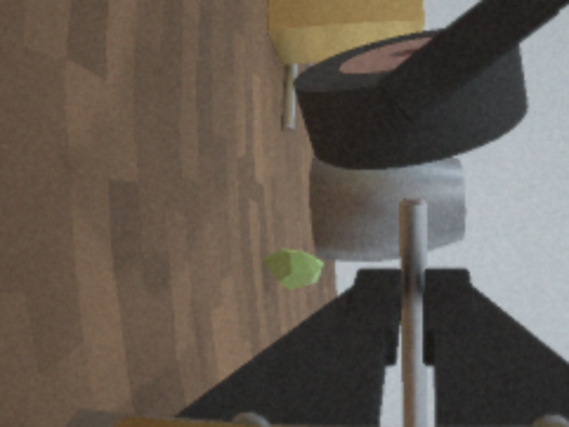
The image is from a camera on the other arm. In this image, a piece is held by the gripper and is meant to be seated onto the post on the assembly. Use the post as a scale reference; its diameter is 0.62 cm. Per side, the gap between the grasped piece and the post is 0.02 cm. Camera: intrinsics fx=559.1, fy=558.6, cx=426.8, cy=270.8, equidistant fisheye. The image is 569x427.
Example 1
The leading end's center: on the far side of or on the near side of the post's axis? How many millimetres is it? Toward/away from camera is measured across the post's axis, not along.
Hard to tell from this view: somewhere between 8.0 mm to the near side and 5.0 mm to the far side. I'd look again from closer, or from another side.

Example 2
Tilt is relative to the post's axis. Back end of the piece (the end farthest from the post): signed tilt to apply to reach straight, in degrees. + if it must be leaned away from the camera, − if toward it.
16°

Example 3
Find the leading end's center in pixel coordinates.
[419, 123]

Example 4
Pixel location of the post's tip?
[412, 197]

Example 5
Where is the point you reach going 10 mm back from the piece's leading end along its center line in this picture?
[409, 79]

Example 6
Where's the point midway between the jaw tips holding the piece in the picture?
[404, 102]

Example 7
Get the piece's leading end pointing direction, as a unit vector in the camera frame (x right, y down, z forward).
[0.20, 0.81, 0.55]

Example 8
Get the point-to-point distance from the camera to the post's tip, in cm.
12.5 cm

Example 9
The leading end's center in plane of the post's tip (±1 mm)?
No

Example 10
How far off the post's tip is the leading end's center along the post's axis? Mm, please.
16.6 mm

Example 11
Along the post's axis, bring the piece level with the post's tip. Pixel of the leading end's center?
[419, 200]
